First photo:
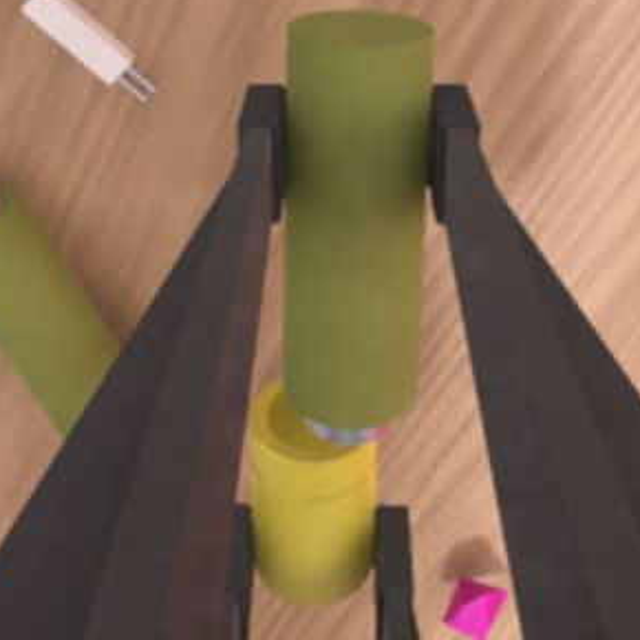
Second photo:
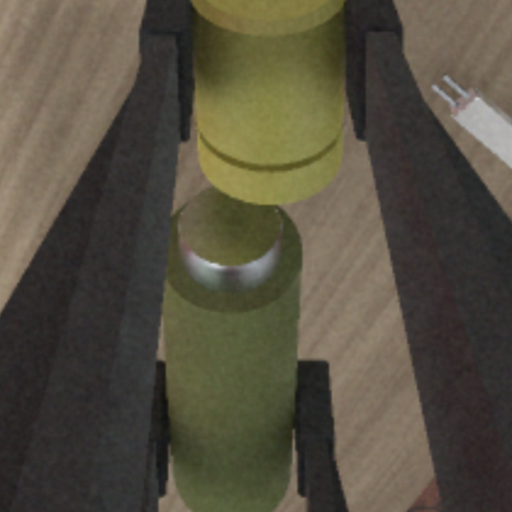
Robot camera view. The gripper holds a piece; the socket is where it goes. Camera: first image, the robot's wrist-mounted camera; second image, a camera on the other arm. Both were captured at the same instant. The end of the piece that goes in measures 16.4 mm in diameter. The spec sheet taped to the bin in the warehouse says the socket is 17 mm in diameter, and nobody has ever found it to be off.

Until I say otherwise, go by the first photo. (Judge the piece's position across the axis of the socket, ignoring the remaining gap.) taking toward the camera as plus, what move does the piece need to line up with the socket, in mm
-8 mm
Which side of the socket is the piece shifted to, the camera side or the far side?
The camera side, 8 mm.
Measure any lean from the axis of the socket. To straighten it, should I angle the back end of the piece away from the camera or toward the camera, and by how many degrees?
Toward the camera, 4.2 degrees
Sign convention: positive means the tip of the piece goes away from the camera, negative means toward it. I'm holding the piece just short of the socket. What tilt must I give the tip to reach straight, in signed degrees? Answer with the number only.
4.2
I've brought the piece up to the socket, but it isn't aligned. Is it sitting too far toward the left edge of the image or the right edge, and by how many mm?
The right edge, 6 mm
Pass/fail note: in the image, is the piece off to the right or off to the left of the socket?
Off to the right
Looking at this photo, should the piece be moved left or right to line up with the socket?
It should be moved left.
